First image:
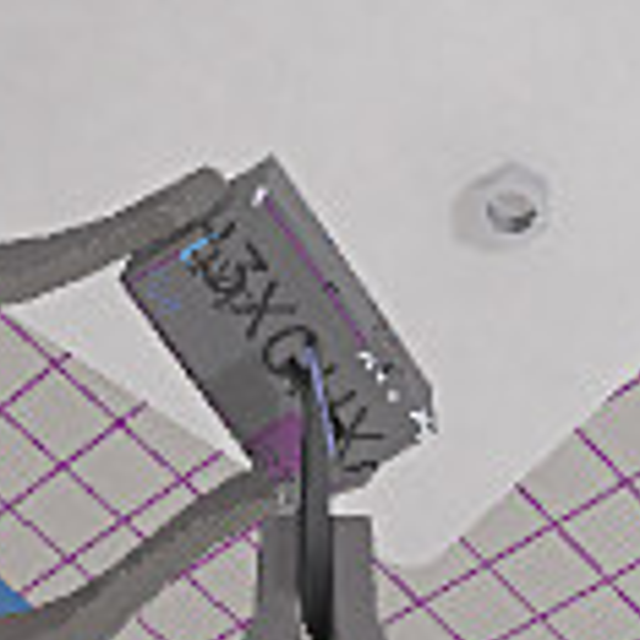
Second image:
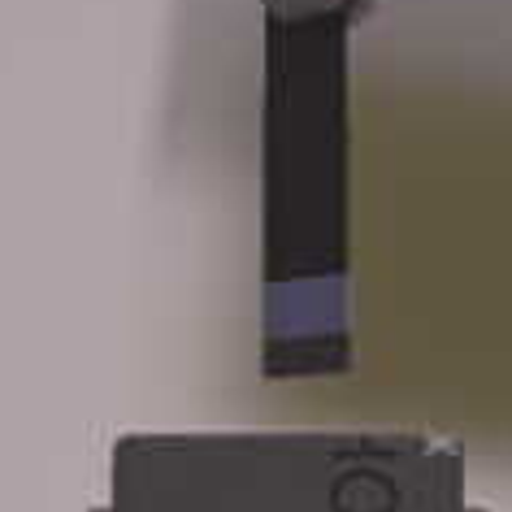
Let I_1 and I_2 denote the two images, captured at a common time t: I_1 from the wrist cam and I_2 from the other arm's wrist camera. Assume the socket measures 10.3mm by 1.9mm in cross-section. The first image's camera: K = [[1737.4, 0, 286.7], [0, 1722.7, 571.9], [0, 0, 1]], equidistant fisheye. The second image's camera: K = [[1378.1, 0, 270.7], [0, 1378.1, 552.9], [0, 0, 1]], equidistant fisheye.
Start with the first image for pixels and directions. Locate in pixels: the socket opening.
(313, 401)
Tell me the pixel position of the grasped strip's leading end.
(318, 379)
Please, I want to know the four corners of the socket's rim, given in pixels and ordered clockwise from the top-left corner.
(278, 366), (294, 357), (348, 435), (333, 444)
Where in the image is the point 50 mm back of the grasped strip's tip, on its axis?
(314, 604)
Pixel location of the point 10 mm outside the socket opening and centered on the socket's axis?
(311, 436)
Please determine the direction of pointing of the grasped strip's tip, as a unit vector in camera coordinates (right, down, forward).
[0.02, -0.43, 0.90]
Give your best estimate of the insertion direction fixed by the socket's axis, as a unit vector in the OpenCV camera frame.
[0.04, -0.44, 0.90]
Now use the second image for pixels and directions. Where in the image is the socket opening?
(348, 447)
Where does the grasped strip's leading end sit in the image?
(306, 375)
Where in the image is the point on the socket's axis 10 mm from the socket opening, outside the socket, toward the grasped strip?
(348, 347)
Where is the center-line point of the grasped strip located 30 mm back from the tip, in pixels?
(305, 100)
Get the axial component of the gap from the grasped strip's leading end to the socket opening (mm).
7.8 mm
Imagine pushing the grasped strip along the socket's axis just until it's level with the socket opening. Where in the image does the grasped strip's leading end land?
(306, 452)
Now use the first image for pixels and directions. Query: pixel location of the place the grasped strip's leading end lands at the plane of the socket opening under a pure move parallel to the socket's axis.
(320, 353)
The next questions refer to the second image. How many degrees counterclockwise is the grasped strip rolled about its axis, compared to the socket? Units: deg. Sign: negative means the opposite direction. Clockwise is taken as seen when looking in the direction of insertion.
-22.1
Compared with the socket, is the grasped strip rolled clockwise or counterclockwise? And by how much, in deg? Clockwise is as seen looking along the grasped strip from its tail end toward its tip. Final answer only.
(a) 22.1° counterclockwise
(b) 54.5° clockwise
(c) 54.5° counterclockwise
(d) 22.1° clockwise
d
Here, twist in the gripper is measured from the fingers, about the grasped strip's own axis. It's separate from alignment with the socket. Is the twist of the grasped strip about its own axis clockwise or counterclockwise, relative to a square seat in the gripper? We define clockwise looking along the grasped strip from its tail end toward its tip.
counterclockwise
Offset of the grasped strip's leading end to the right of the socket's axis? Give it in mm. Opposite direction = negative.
-4.1
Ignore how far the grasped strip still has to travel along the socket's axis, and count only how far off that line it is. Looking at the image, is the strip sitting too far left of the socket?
Yes
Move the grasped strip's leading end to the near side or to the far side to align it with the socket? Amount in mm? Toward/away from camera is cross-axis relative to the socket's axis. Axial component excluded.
near side, 3.3 mm
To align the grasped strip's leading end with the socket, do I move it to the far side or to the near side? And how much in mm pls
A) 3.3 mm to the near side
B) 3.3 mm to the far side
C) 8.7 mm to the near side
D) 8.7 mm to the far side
A
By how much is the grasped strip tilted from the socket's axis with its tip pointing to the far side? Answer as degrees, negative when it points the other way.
-1.2
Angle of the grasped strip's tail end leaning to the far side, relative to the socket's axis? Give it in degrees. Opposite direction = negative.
+1.2
